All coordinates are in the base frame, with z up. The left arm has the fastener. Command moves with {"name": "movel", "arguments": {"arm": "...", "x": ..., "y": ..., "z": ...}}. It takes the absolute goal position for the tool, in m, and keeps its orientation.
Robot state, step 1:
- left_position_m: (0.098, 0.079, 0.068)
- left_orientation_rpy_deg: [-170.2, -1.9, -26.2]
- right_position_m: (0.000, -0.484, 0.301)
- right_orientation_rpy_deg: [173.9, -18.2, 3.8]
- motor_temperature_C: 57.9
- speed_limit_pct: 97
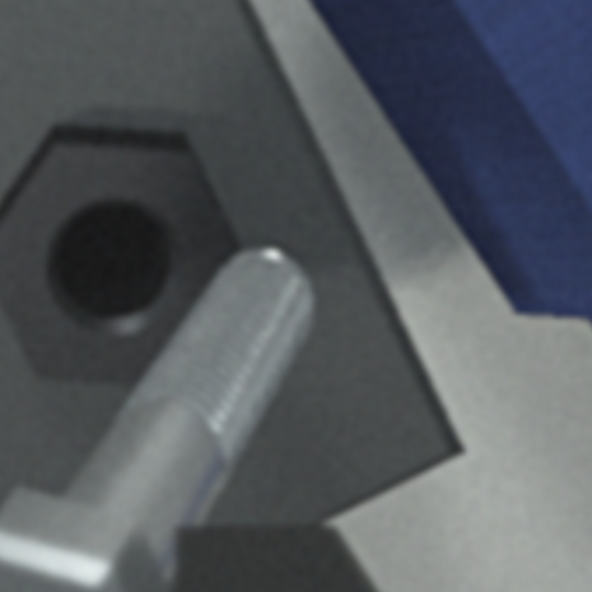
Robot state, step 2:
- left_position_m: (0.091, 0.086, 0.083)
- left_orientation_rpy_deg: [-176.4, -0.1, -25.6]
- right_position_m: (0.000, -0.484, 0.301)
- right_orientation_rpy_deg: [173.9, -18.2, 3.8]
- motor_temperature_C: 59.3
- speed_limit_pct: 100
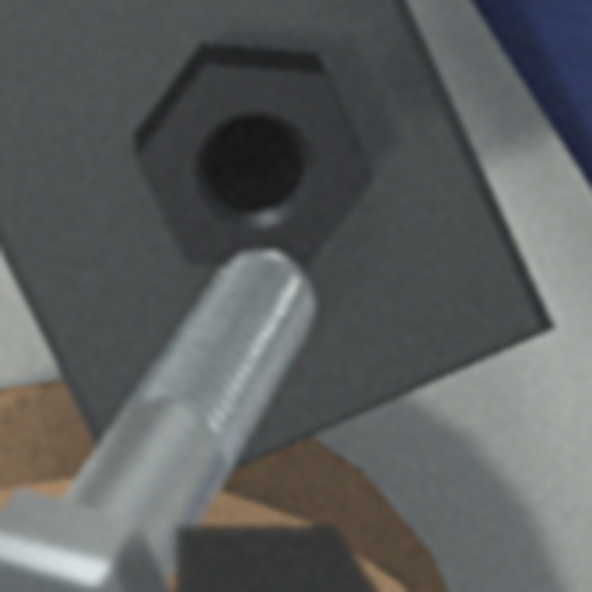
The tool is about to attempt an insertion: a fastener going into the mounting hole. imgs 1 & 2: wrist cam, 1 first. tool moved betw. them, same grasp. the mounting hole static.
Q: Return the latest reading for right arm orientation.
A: [173.9, -18.2, 3.8]
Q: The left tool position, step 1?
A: (0.098, 0.079, 0.068)
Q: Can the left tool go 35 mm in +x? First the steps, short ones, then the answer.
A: Now at (0.091, 0.086, 0.083)
Move by (0.035, 0.000, 0.000)
x: 0.091 + 0.035 = 0.126
y: 0.086 + 0.000 = 0.086
z: 0.083 + 0.000 = 0.083
Answer: {"name": "movel", "arguments": {"arm": "left", "x": 0.126, "y": 0.086, "z": 0.083}}
